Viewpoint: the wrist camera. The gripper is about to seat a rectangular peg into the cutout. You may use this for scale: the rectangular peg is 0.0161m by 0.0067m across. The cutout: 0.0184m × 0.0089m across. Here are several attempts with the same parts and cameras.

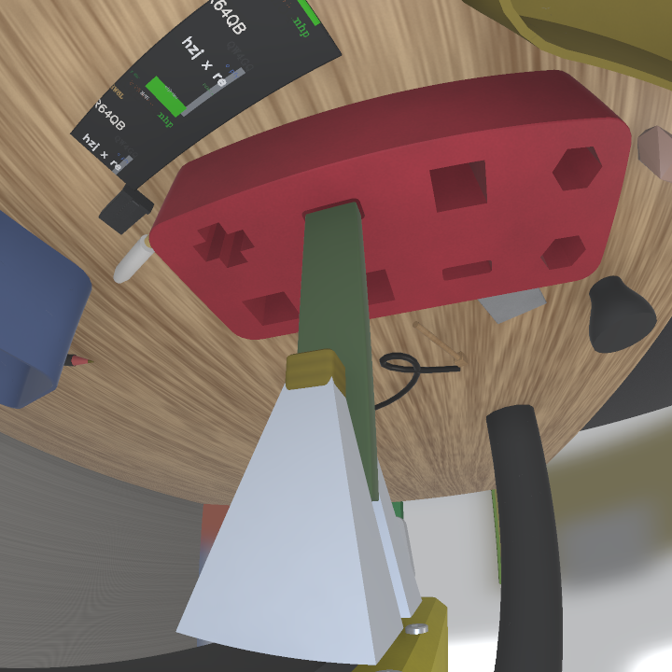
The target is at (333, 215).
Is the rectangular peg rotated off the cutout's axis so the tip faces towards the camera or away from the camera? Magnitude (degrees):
0°
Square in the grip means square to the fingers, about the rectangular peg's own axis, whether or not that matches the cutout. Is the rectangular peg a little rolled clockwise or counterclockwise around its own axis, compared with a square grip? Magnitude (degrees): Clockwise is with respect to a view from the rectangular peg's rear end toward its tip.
0°
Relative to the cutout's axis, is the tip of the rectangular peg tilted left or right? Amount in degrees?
0°
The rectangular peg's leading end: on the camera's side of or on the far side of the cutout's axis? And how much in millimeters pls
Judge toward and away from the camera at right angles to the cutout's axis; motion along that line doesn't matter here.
0.0 mm
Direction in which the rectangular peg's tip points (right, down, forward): [0.00, -0.84, 0.54]

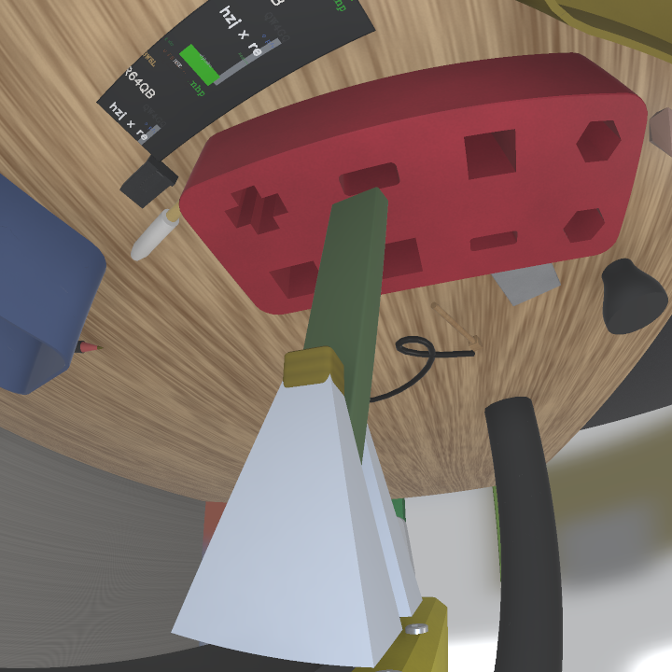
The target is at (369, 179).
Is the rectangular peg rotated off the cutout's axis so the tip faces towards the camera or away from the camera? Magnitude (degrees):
Towards, 5°
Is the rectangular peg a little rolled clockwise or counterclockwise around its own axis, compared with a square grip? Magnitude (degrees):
Counterclockwise, 17°
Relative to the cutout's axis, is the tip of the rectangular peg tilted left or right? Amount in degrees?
Right, 9°
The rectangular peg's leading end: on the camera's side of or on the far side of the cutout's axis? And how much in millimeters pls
Far side, 0.8 mm
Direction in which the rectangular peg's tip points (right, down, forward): [0.15, -0.88, 0.45]

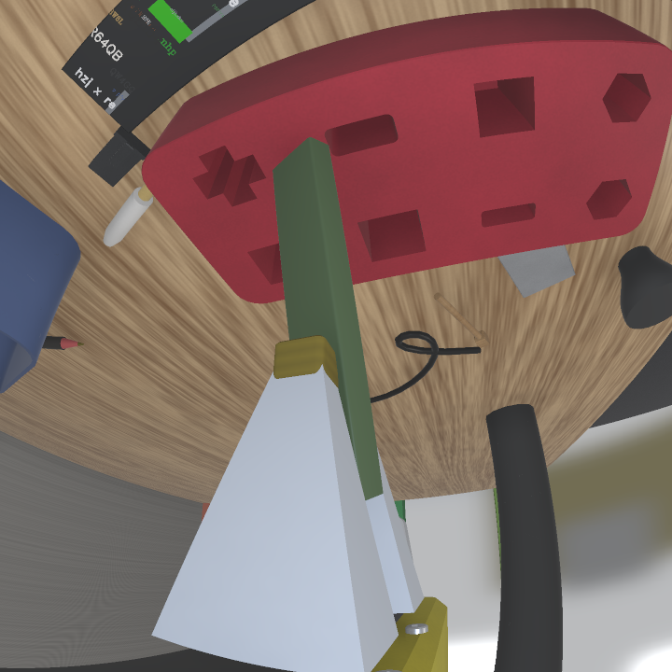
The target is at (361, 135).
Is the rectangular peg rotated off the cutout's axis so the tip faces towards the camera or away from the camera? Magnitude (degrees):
Towards, 21°
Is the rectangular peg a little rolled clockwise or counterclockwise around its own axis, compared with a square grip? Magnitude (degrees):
Counterclockwise, 31°
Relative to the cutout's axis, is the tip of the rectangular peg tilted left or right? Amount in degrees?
Left, 8°
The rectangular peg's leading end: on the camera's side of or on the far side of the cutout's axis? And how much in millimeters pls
Far side, 4.2 mm
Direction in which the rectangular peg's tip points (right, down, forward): [-0.13, -0.97, 0.21]

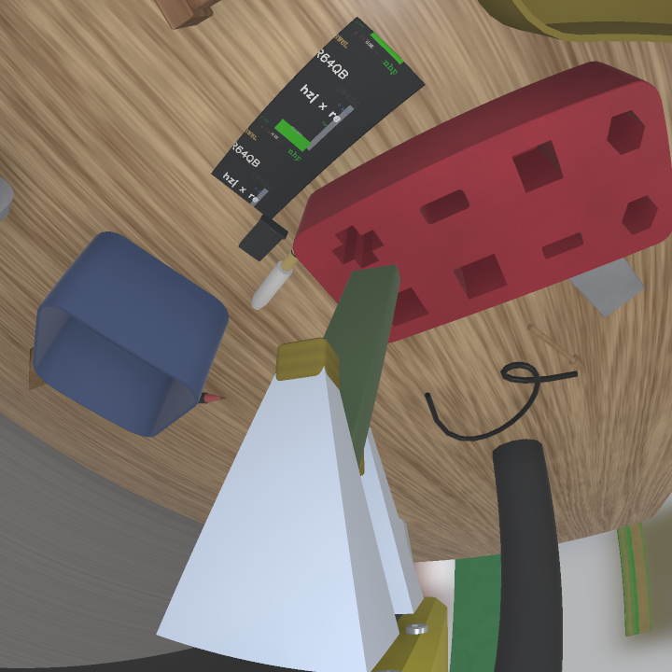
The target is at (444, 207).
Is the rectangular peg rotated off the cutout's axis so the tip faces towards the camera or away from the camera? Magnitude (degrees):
Away, 12°
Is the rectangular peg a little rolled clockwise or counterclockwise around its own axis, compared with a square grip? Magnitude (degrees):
Counterclockwise, 3°
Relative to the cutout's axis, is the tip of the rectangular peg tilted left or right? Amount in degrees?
Right, 5°
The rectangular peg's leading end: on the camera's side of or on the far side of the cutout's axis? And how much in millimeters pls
Far side, 9.7 mm
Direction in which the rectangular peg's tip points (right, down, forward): [0.25, -0.58, 0.78]

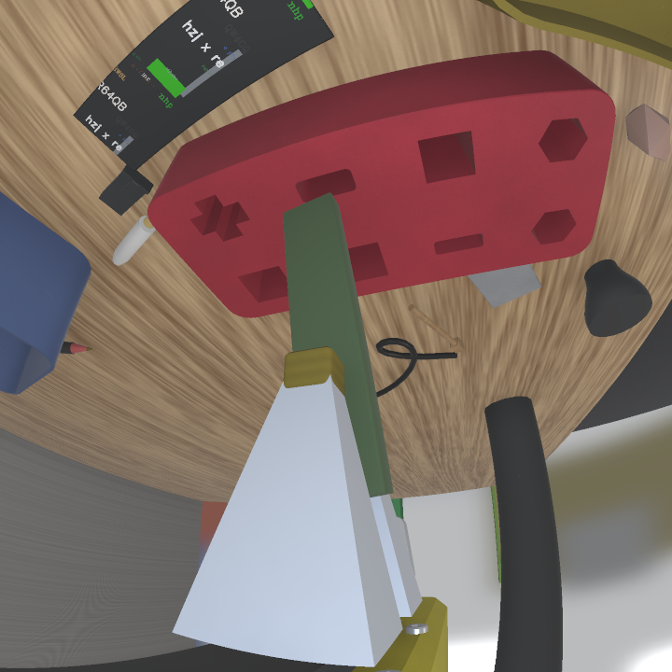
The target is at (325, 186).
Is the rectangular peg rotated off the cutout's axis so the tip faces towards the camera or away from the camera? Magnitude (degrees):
Towards, 2°
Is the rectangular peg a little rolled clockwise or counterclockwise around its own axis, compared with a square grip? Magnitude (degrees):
Counterclockwise, 6°
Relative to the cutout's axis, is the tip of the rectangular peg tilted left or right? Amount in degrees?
Left, 7°
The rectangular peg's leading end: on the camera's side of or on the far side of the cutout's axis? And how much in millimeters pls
Far side, 1.8 mm
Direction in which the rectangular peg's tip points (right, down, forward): [-0.12, -0.85, 0.51]

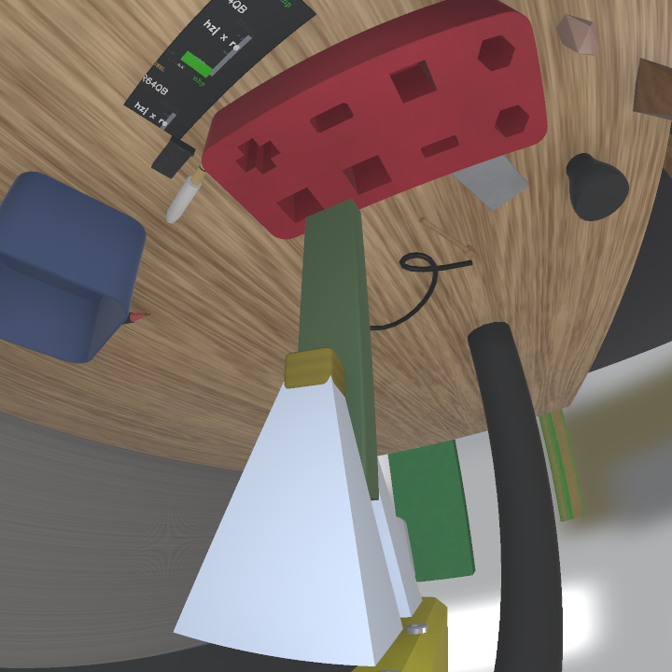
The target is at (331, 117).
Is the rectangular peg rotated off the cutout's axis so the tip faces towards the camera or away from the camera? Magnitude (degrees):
Away, 5°
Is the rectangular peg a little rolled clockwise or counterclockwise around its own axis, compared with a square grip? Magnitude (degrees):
Counterclockwise, 10°
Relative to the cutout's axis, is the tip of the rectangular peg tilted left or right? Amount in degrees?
Right, 5°
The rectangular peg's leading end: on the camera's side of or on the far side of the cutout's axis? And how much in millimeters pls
Camera's side, 4.6 mm
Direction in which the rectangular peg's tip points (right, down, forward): [0.00, -0.84, 0.54]

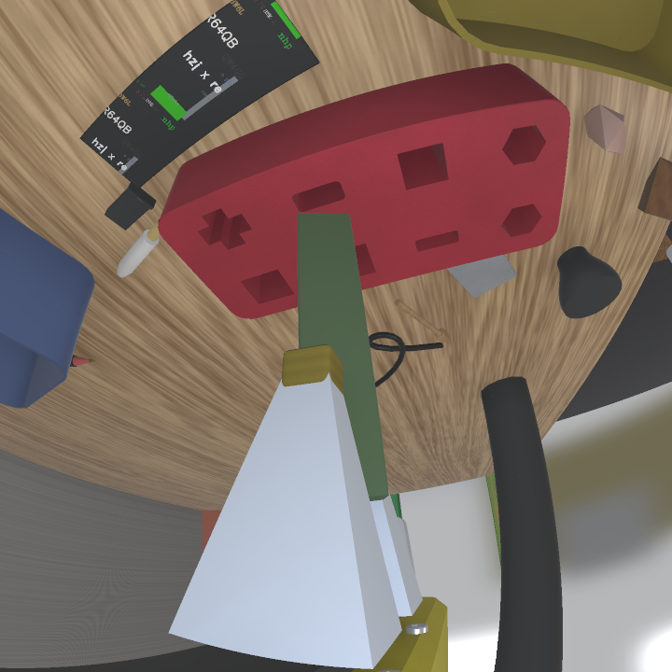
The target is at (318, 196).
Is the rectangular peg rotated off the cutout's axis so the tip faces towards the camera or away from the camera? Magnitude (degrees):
Away, 1°
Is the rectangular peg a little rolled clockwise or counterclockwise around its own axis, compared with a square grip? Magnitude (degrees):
Clockwise, 23°
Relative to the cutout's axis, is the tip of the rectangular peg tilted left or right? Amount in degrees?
0°
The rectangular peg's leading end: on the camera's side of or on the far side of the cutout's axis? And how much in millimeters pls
Camera's side, 6.4 mm
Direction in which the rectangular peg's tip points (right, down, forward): [-0.06, -0.82, 0.57]

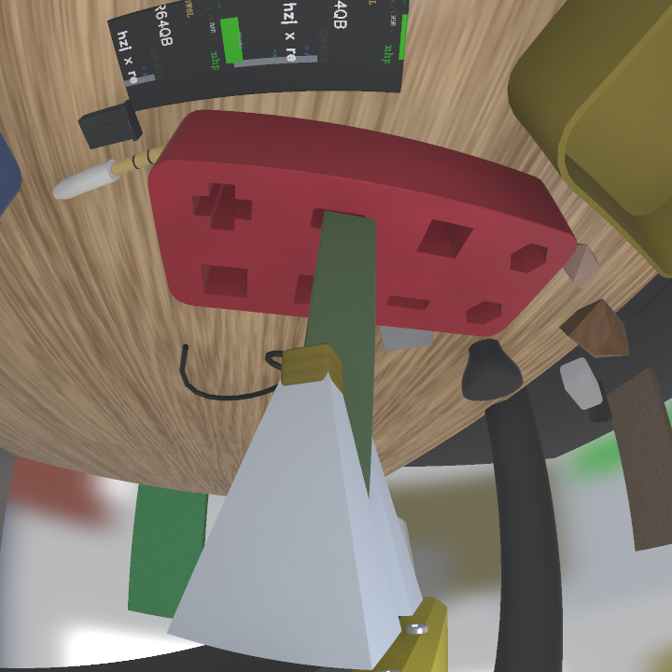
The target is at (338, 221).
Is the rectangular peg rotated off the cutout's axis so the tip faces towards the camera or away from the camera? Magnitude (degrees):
Away, 2°
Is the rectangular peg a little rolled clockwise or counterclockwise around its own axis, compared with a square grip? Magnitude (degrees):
Clockwise, 27°
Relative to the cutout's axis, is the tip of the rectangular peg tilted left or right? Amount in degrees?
Right, 5°
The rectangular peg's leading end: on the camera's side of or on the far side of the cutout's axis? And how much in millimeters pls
Camera's side, 6.3 mm
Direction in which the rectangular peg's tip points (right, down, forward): [0.08, -0.82, 0.57]
